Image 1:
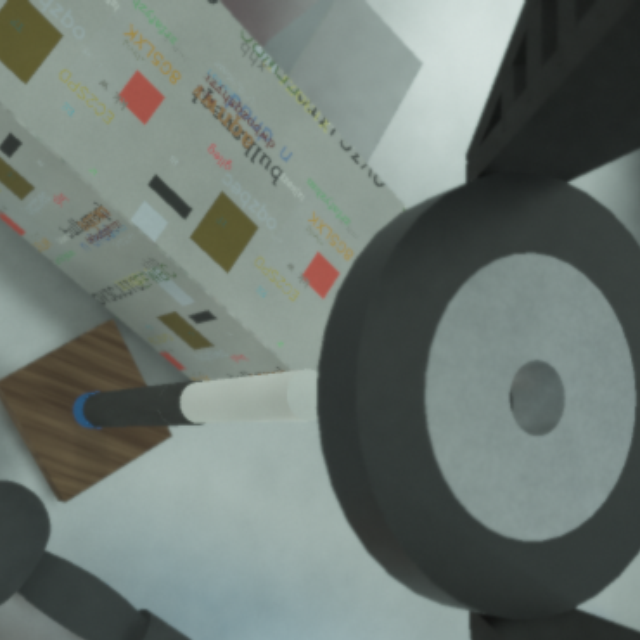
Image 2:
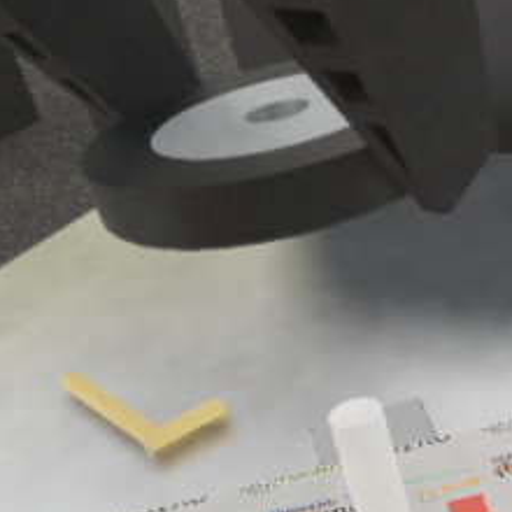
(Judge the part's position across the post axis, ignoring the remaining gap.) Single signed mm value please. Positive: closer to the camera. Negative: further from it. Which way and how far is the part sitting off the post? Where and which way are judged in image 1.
1
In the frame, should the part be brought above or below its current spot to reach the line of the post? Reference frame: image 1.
Above
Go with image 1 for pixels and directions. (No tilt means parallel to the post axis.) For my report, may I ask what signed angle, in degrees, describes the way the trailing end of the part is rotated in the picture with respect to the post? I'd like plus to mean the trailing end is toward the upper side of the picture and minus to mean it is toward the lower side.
+2°
